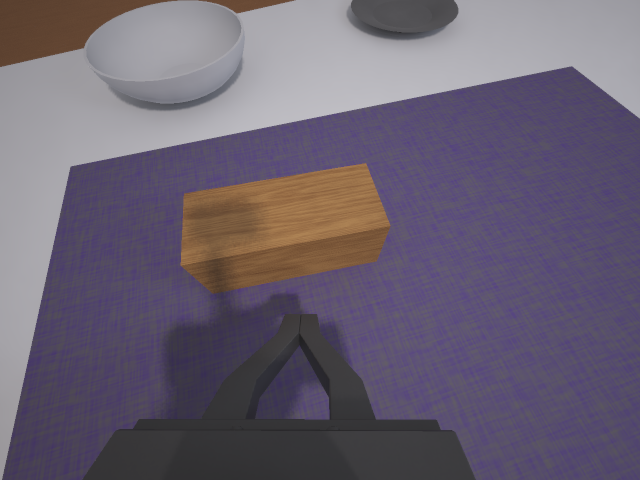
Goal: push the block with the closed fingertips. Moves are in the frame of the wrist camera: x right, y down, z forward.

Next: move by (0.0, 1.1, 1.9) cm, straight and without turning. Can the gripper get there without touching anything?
Yes.
